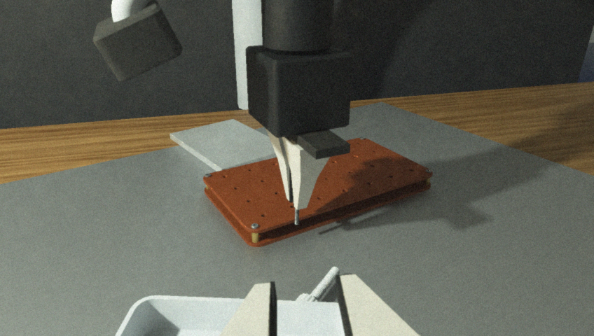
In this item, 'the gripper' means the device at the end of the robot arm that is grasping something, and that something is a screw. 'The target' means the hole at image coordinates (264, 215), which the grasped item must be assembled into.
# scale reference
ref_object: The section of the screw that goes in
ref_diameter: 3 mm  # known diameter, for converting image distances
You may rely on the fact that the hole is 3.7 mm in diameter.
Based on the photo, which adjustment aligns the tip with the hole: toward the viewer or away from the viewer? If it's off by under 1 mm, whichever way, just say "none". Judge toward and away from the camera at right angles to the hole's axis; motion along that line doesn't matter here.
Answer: Away

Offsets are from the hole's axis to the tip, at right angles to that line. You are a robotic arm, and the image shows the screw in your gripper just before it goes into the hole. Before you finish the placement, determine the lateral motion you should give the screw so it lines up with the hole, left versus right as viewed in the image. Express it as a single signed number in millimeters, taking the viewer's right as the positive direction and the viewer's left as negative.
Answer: -23.8 mm

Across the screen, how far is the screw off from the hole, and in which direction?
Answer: 23.8 mm to the right

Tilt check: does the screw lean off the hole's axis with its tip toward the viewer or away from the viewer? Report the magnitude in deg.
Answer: Hard to tell from this view: somewhere between 6° toward and 25° away. I'd look again from closer, or from another side.
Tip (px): [297, 223]
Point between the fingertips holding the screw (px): [296, 203]
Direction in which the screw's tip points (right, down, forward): [0.00, 0.90, 0.44]
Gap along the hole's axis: 1.4 mm
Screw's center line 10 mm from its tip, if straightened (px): [297, 211]
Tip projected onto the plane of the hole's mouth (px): [297, 225]
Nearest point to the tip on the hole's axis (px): [263, 213]
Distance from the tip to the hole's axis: 27.8 mm
